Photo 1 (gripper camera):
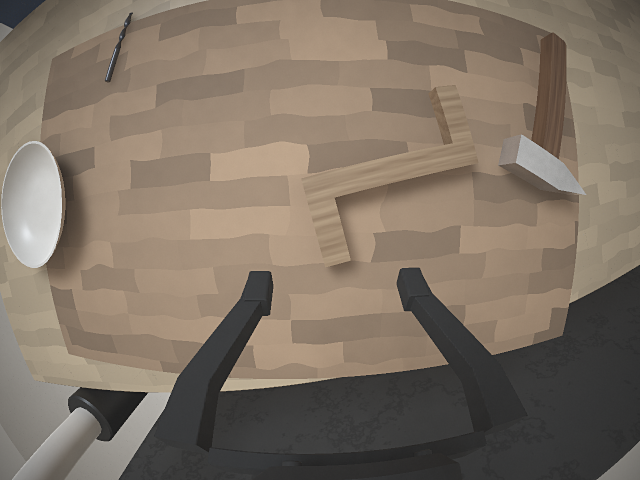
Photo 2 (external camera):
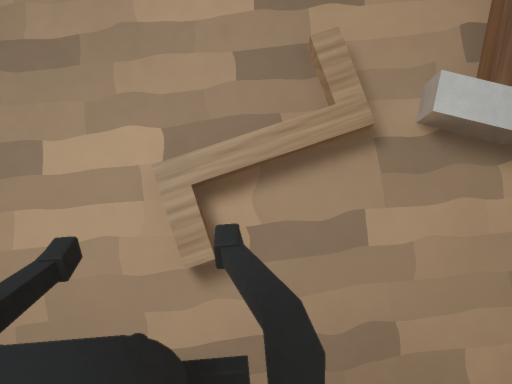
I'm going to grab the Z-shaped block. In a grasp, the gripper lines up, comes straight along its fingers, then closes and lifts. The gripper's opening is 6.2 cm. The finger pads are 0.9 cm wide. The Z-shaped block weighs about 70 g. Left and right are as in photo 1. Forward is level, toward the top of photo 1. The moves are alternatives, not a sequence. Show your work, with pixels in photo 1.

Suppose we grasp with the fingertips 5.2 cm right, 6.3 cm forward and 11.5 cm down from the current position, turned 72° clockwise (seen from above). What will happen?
Open fingertips: (373, 138) and (395, 204)
Their height above the table: 1.0 cm
Way in: clear.
The fingers overlap it by 1.3 cm from their tips.
Width at the pads: 2.3 cm
Once gripped, the pads press on it head-on.
Weight: about 70 g
Center of mass: (394, 169)
The pads can hold that.
Answer: It's held firmly, and lifts cleanly.

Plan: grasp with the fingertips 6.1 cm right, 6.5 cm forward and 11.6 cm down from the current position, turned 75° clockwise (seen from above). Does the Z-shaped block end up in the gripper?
Open fingertips: (384, 137) and (403, 203)
Their height above the table: 0.9 cm
Way in: clear.
The fingers overlap it by 1.4 cm from their tips.
Width at the pads: 2.2 cm
Once gripped, the pads press on it head-on.
Weight: about 70 g
Center of mass: (394, 169)
The pads can hold that.
Answer: Yes.

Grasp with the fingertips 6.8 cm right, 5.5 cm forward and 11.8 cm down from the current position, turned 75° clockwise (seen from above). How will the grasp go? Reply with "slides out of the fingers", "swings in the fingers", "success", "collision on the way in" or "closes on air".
Open fingertips: (392, 148) and (410, 214)
Their height above the table: 0.7 cm
Way in: clear.
The fingers overlap it by 1.7 cm from their tips.
Width at the pads: 2.2 cm
Once gripped, the pads press on it head-on.
Weight: about 70 g
Center of mass: (394, 169)
The pads can hold that.
Answer: success

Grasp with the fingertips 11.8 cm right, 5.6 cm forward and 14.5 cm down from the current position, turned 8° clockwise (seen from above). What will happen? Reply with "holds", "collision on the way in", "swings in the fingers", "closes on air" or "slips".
Open fingertips: (411, 179) and (464, 189)
Their height above the table: -2.0 cm
Way in: a finger hits the table at (407, 196).
Answer: collision on the way in

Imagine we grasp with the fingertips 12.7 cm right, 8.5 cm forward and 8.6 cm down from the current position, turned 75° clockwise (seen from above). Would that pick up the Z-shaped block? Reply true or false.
Open fingertips: (464, 115) and (483, 184)
Their height above the table: 3.9 cm
Way in: clear.
Between the pads: nothing. They close 2.1 cm short of it.
Answer: false
